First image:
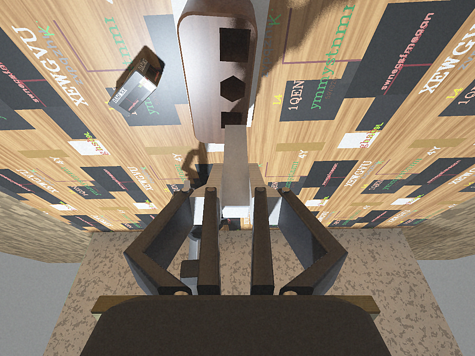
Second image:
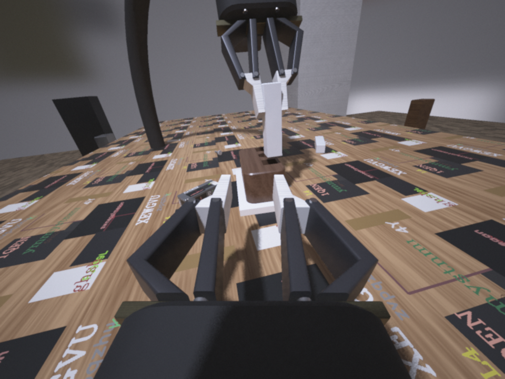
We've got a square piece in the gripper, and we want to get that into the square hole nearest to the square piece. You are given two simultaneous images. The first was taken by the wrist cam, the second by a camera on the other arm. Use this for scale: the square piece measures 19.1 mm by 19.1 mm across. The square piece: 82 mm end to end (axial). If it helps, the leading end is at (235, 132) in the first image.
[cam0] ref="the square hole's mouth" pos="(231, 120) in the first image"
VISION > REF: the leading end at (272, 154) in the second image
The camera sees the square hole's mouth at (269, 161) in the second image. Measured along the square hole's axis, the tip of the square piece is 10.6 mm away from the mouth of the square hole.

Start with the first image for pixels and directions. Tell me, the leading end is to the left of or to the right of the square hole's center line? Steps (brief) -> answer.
Leading end at (235, 132), square hole at (231, 120)
Gap along the axis ≈ 10.6 mm
Pushed straight in, it lands at (235, 124)
Its miss has a component of 4.3 px right
Scale that way ≈ 1.03 px/mm
Offset = 4.3 / 1.03 = 4.2 mm
Final answer: right
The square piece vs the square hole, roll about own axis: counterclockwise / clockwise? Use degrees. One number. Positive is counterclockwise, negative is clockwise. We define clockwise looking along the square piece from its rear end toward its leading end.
3
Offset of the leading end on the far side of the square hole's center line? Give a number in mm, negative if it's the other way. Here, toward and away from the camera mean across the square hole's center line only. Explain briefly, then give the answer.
The first image: leading end at (235, 132), square hole at (231, 120)
The second image: leading end at (272, 154), square hole at (269, 161)
Let g be the gap along the axis, d the offset away from the first image's camera, and s the offset to the right in the first image
s ≈ 4.1 mm
In the first image it looks 10.3 mm out along the axis: 0.63 g + 0.77 d - 0.01 s = 10.3
In the second image it looks 8.7 mm out along the axis: 0.94 g - 0.34 d + 0.07 s = 8.7
Solving: g = 10.7 mm, d = 4.7 mm
Final answer: 4.7
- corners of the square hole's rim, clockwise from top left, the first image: (220, 111), (242, 112), (240, 129), (221, 128)
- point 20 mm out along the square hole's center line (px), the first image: (231, 135)
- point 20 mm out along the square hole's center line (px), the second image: (268, 147)
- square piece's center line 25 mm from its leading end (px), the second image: (272, 135)
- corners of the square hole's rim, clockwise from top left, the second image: (261, 160), (274, 158), (278, 163), (263, 165)
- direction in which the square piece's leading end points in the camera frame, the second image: [0.09, 0.88, 0.47]
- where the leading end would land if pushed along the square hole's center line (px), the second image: (273, 162)
